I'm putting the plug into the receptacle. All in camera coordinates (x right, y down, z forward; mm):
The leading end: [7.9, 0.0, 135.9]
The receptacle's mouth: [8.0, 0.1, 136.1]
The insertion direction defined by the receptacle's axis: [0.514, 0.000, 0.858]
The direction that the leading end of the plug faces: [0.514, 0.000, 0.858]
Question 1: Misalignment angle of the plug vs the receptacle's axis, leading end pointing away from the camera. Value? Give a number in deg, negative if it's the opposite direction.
0

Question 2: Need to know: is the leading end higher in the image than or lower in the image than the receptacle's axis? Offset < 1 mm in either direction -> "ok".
ok

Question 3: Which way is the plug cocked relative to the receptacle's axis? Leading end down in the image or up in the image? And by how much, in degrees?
0°
